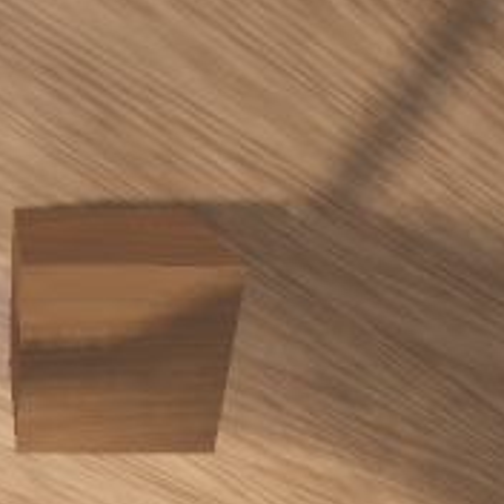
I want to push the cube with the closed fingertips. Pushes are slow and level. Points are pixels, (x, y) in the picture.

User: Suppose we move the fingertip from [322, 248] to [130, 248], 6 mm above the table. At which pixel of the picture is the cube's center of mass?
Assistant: [107, 323]

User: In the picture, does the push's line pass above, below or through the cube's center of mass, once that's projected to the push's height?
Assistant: Above it

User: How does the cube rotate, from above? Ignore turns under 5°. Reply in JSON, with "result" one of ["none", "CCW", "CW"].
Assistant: {"result": "CCW"}
